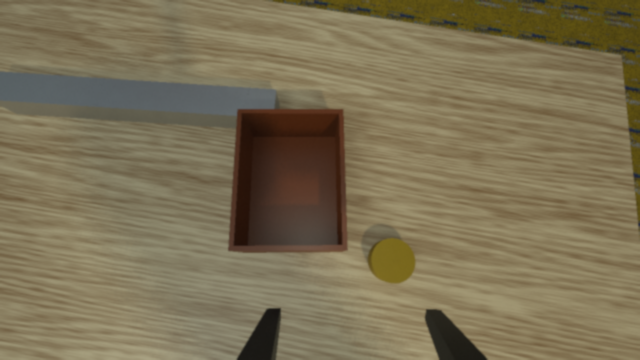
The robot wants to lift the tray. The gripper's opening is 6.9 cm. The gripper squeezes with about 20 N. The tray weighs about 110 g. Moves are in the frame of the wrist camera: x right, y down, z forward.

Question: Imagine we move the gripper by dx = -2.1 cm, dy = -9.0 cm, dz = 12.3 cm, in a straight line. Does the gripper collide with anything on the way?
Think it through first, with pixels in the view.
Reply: Path of the gripper's tip: (353, 312) to (313, 150)
Height above the table: 14.7 cm to 5.0 cm
Nothing is in the way.
Answer: No.
